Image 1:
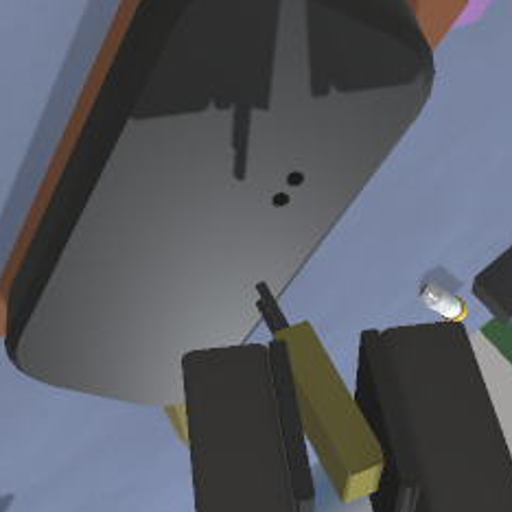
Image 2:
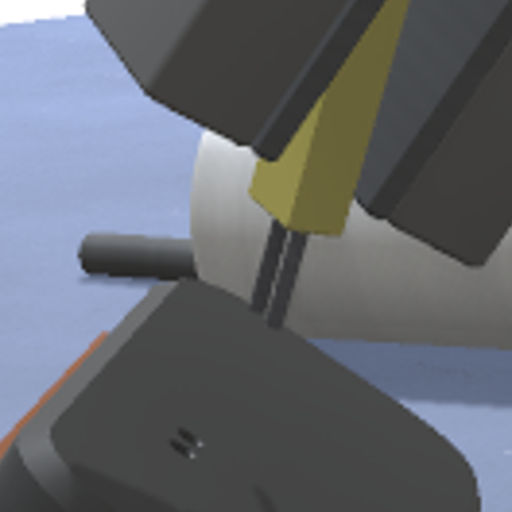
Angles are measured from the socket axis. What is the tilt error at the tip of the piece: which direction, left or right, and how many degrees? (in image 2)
Right, 18°
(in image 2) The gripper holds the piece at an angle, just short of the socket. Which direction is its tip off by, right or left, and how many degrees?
Right, 18 degrees
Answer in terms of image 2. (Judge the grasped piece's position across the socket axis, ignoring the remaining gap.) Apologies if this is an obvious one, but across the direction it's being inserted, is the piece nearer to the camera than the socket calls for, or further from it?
further
